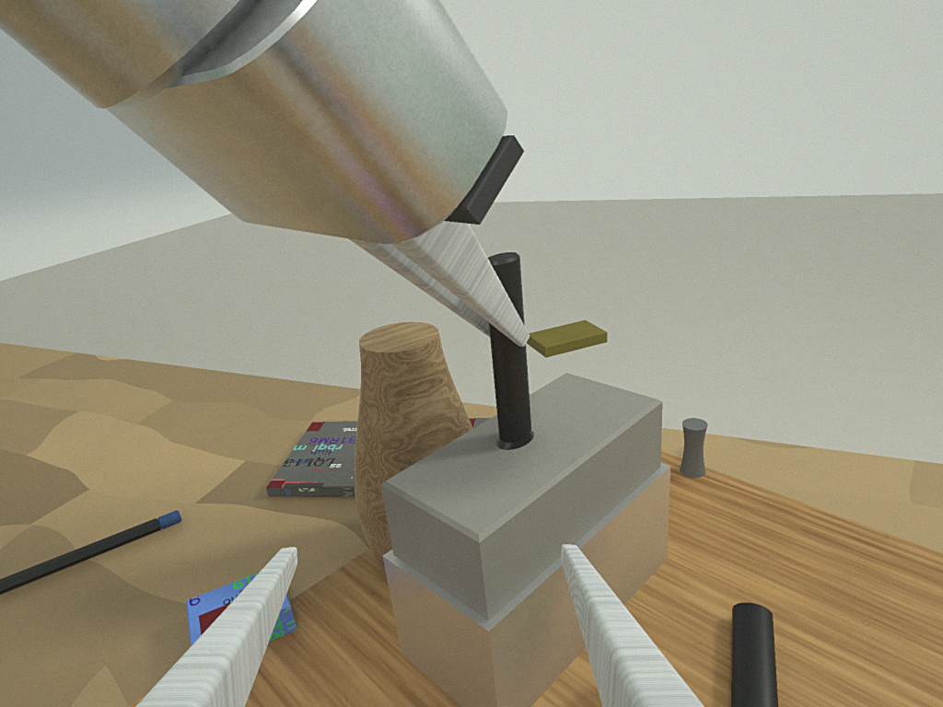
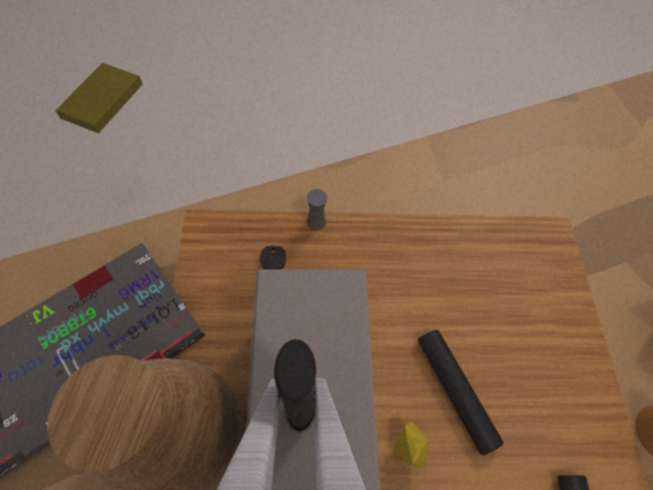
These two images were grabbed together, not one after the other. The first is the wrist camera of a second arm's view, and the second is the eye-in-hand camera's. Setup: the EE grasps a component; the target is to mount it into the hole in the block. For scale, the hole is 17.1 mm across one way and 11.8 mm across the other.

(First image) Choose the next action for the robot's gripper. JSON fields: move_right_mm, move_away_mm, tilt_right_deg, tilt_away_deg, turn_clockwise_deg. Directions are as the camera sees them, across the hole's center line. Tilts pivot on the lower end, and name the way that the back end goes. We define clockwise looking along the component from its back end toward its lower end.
{"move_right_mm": -0.3, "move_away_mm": -0.2, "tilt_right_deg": 0, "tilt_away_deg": 0, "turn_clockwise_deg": 0}
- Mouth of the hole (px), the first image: (515, 438)
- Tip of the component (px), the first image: (515, 434)
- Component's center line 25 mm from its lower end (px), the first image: (511, 380)
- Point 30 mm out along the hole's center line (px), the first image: (510, 373)
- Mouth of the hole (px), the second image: (300, 408)
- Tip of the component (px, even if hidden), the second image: (300, 406)
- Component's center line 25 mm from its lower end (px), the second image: (299, 398)
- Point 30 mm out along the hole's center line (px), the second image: (298, 397)
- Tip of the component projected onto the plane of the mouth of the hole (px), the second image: (300, 407)
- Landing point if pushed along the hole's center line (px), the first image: (516, 438)
